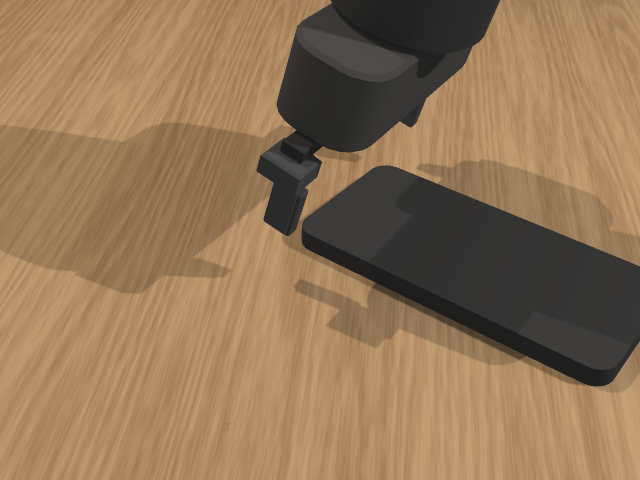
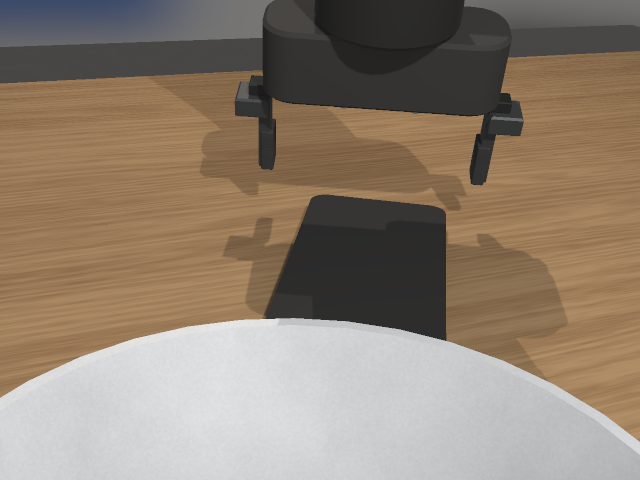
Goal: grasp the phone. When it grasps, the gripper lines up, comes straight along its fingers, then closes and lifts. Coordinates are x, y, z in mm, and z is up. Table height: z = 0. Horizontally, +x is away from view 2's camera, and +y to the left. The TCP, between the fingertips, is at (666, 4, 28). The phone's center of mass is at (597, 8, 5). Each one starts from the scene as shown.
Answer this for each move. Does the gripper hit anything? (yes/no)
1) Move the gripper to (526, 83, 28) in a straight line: no
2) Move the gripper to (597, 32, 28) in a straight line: no
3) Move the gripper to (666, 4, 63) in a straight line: no
